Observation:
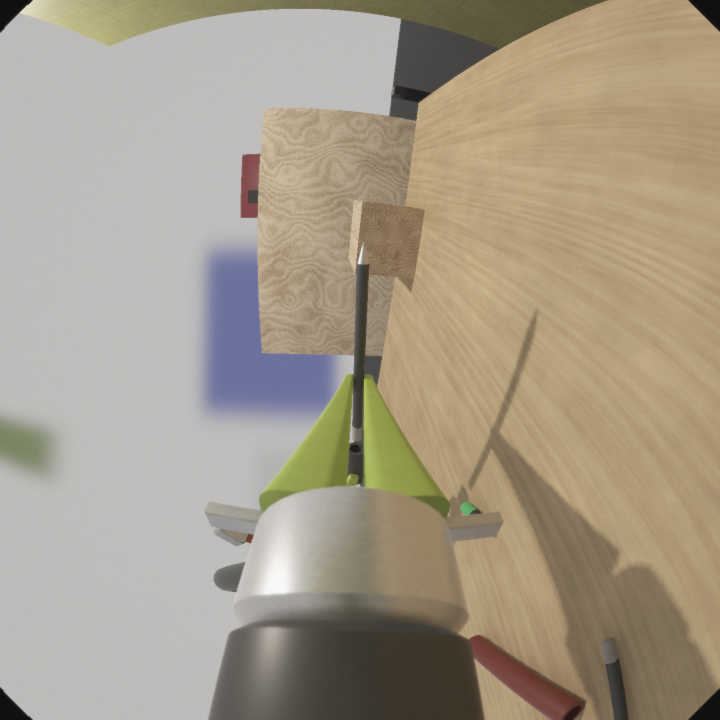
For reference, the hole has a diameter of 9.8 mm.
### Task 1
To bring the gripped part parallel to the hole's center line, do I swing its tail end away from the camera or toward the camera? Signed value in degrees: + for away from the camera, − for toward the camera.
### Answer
2.5

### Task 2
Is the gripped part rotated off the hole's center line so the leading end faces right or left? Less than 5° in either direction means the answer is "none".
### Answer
none

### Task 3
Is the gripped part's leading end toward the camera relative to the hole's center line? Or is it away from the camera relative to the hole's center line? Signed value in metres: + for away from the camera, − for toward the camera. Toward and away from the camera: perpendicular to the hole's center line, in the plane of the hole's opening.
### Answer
-0.002

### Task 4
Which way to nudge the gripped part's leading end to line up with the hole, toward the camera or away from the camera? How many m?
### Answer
away, 0.002 m
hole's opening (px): [355, 448]
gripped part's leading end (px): [356, 439]
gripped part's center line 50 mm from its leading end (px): [358, 383]
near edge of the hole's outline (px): [355, 452]
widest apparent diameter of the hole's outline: 12 px
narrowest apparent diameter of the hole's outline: 8 px
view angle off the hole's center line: 49.2°
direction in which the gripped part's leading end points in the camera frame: [-0.03, 0.89, 0.45]
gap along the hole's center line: 0.011 m
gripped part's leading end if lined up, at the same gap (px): [355, 438]
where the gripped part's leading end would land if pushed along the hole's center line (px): [356, 450]
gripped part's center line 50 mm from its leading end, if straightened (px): [358, 381]
